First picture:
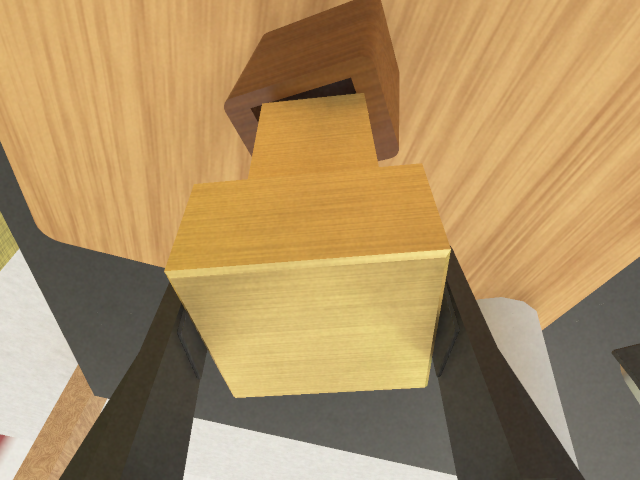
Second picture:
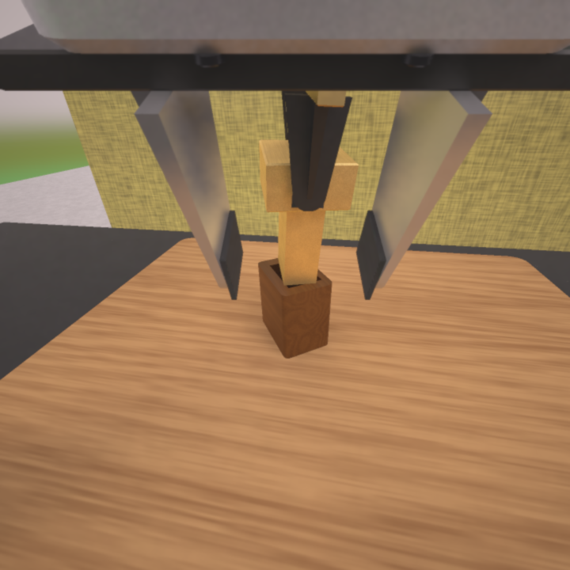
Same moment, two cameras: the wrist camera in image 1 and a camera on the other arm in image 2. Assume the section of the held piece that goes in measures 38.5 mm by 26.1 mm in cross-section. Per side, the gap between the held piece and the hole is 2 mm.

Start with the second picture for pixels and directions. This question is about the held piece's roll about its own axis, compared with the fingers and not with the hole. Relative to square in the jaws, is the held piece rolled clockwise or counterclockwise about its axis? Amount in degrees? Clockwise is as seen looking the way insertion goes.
Counterclockwise, 6°
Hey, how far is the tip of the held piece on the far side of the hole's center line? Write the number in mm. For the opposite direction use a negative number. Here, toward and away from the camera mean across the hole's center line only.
-2
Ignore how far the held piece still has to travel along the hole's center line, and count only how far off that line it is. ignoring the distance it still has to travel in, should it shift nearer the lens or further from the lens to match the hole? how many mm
further from the lens, 2 mm
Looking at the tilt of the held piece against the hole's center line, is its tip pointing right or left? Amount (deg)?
Left, 4°
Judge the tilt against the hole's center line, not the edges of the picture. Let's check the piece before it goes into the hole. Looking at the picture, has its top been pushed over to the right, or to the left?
Right
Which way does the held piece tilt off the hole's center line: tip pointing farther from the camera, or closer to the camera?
Farther
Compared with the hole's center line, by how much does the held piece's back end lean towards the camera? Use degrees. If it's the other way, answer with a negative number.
8
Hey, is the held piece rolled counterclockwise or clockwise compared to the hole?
Clockwise
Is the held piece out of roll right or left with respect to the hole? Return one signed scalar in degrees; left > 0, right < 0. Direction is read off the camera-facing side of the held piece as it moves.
15
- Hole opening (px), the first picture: (312, 126)
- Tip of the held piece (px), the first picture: (316, 129)
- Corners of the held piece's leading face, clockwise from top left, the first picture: (262, 103), (364, 92), (365, 152), (274, 161)
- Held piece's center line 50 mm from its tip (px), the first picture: (317, 211)
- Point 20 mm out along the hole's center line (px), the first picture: (305, 156)
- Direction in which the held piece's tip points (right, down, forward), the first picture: [-0.01, -0.69, 0.72]
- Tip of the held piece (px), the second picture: (296, 269)
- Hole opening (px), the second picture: (294, 272)
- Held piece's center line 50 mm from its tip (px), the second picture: (299, 215)
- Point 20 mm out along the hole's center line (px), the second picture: (294, 251)
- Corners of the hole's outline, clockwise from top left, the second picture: (269, 265), (299, 258), (321, 279), (288, 288)
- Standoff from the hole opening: 4 mm
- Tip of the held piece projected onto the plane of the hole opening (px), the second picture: (296, 273)
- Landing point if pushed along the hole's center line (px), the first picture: (317, 124)
